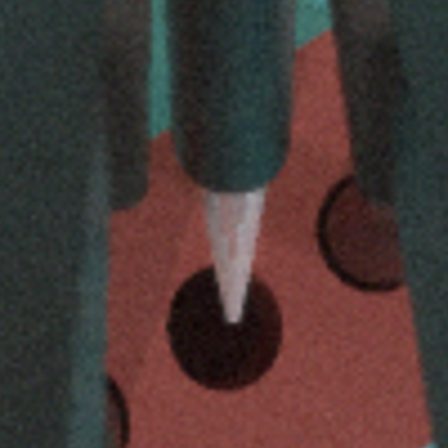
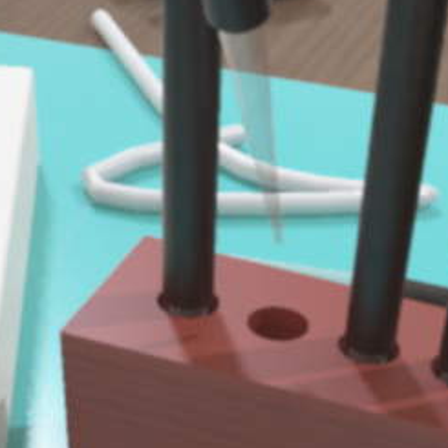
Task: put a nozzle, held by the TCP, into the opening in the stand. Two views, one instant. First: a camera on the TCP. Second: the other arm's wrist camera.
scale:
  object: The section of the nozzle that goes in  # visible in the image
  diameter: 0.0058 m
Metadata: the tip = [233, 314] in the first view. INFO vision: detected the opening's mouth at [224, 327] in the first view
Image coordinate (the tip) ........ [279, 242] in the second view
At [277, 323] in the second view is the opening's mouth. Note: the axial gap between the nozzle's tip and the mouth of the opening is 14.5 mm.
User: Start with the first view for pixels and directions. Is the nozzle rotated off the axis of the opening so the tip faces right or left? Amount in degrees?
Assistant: 2.3° right
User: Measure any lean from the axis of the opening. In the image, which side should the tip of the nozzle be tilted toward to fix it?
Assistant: Left
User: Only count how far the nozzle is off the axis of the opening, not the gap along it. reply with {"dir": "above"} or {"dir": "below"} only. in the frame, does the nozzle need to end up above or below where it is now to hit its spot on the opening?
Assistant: {"dir": "below"}
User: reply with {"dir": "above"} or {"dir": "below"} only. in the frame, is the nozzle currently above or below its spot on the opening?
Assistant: {"dir": "above"}
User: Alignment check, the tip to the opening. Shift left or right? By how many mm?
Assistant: 0 mm
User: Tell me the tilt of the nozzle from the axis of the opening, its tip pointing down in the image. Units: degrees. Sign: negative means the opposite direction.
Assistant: 17.2
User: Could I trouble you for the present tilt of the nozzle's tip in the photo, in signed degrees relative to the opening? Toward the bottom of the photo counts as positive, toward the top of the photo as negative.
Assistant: +17.2°
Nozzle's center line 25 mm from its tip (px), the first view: [232, 199]
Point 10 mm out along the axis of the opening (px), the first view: [230, 327]
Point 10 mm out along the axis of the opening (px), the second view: [282, 267]
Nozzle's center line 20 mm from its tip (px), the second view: [259, 129]
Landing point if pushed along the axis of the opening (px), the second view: [273, 325]
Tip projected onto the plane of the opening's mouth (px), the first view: [225, 314]
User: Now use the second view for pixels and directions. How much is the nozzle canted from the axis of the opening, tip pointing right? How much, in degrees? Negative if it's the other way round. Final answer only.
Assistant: 10.6
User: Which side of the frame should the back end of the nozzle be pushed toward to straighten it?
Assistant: Right
